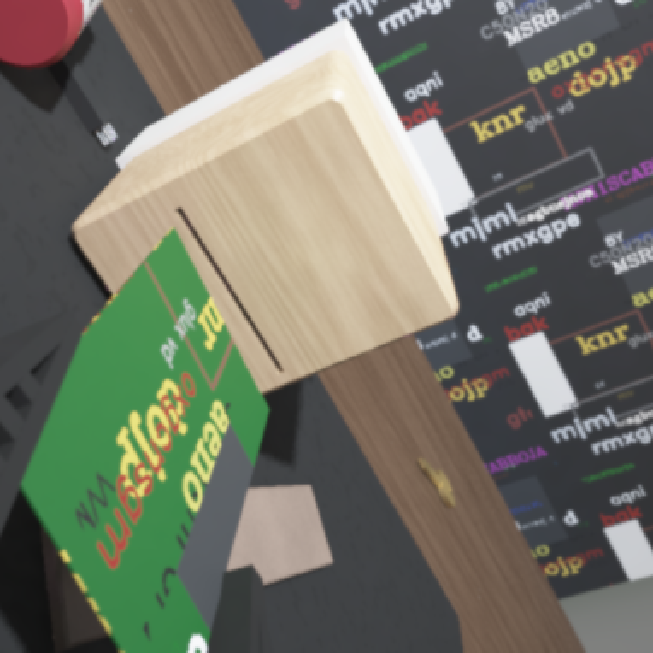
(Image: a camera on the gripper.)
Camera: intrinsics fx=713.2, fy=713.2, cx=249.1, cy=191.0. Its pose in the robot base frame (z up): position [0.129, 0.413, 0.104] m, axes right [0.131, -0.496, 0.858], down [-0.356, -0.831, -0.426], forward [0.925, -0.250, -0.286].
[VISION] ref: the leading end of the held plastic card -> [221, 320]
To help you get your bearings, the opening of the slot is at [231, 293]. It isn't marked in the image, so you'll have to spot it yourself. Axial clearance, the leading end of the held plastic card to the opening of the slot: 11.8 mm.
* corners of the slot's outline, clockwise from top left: [174, 210], [181, 207], [284, 371], [277, 373]
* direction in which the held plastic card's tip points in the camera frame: [0.18, -0.28, 0.94]
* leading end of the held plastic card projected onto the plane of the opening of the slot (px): [229, 297]
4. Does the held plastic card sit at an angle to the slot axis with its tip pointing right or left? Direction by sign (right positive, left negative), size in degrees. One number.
3.8
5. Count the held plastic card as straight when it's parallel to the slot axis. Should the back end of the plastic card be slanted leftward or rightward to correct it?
It should be slanted rightward.
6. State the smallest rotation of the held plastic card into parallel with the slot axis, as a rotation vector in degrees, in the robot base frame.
[0, 0, 5]
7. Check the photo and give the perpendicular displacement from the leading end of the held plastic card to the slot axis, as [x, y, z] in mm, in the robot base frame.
[0.0, 0.7, 1.2]
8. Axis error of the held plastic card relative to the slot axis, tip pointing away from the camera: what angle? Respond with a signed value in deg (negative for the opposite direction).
3.7
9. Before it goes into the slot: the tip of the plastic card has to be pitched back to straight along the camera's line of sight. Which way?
Toward the lens
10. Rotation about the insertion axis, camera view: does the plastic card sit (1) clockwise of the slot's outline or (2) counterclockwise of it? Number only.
1
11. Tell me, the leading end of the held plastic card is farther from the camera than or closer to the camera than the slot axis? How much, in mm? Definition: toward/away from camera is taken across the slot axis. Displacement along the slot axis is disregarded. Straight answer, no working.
1.3 mm farther
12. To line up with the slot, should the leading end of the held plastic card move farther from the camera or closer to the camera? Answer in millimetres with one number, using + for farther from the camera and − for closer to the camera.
-1.3
